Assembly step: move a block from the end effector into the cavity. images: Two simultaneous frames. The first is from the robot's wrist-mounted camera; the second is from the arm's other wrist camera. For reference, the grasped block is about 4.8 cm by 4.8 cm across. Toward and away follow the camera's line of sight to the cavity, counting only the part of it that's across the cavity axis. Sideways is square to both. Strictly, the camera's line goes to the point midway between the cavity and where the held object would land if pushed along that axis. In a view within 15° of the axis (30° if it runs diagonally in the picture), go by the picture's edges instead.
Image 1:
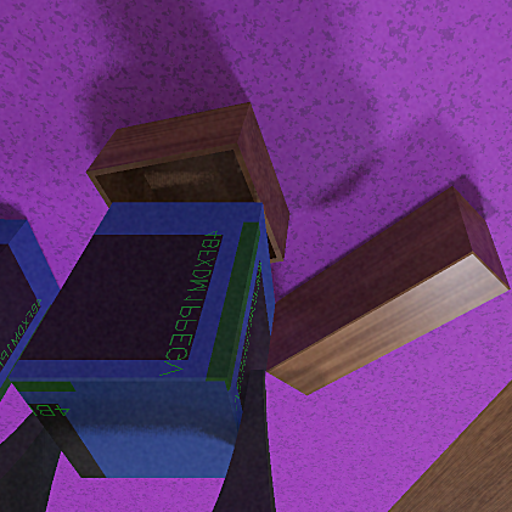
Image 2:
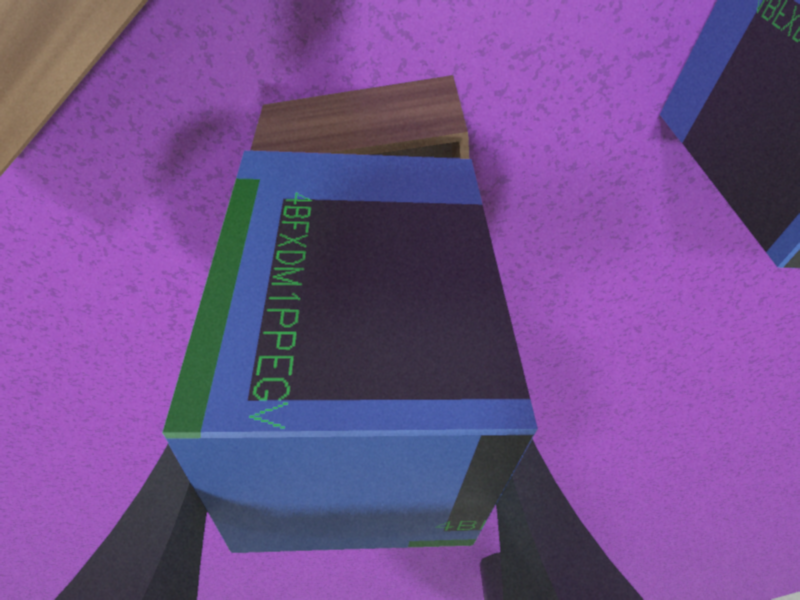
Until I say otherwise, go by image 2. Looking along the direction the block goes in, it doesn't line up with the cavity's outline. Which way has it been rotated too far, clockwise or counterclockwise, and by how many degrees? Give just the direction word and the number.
clockwise 12

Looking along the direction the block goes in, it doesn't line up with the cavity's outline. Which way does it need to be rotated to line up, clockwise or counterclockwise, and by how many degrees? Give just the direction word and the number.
counterclockwise 12

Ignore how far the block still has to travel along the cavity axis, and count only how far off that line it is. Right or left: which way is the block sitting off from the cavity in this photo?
left

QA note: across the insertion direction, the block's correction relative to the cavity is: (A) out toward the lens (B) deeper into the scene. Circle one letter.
B

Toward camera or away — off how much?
7.7 mm toward the camera.

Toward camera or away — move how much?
7.7 mm away from the camera.
